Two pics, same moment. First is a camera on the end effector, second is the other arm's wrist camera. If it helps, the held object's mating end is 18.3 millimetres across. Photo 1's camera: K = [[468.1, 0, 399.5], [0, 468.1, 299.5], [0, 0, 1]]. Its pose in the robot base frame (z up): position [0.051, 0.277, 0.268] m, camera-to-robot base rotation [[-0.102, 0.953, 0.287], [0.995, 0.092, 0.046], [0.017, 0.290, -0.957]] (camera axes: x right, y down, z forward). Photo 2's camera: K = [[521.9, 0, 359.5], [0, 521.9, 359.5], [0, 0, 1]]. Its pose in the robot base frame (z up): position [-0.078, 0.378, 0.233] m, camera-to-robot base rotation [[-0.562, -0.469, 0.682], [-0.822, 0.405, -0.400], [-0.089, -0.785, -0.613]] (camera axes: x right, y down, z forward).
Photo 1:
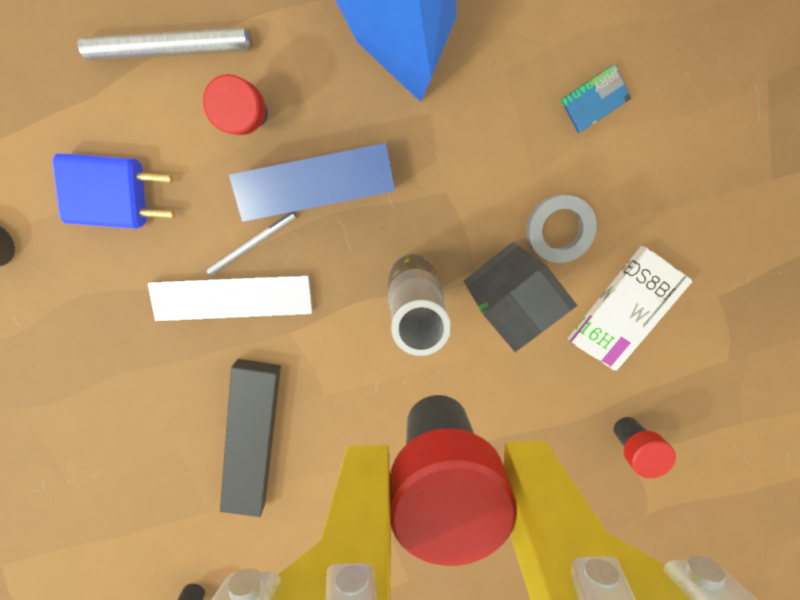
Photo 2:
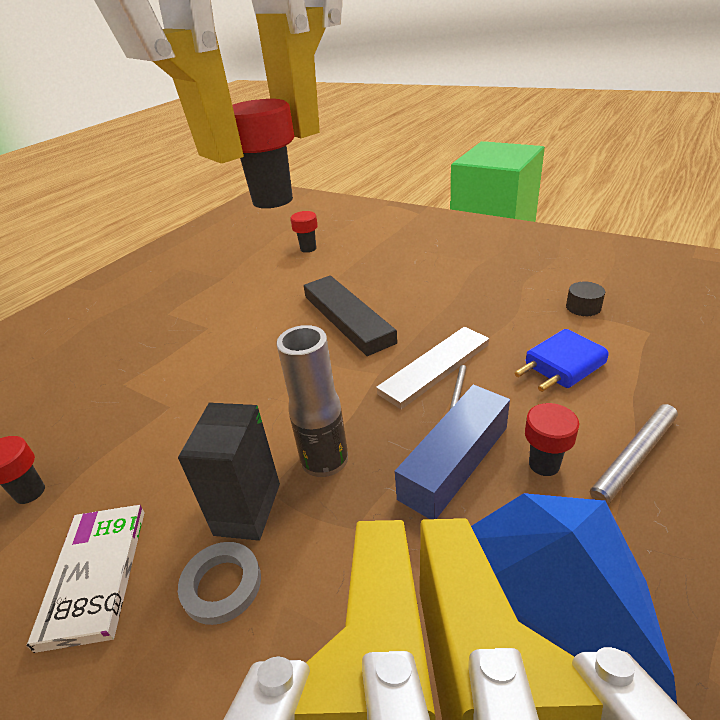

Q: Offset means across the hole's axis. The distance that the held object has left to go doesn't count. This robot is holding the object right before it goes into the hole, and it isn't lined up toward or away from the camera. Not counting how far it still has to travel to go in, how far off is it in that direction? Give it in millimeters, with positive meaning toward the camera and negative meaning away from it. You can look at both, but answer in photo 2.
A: -1 mm

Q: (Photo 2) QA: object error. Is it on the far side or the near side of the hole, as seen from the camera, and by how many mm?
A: Far side, 1 mm

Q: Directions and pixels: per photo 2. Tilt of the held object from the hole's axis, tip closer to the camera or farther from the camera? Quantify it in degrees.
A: 0°
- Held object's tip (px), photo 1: x=437, y=422
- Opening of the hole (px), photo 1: x=421, y=328
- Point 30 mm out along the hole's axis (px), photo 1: x=426, y=358
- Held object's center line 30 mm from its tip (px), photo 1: x=450, y=499
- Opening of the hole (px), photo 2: x=301, y=339
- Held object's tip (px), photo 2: x=272, y=200
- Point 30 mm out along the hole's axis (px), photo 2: x=290, y=285
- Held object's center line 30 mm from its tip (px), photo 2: x=257, y=122
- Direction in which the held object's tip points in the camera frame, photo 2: [0.09, 0.79, 0.61]
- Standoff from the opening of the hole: 69 mm
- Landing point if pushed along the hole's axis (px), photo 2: x=299, y=338
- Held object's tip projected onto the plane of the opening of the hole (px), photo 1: x=421, y=331

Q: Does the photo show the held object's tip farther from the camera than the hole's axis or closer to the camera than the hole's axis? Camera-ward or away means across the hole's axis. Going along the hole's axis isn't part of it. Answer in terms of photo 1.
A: Farther

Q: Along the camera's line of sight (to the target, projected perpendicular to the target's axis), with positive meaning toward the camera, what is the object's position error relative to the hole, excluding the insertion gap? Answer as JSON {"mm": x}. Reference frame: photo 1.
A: {"mm": -1}
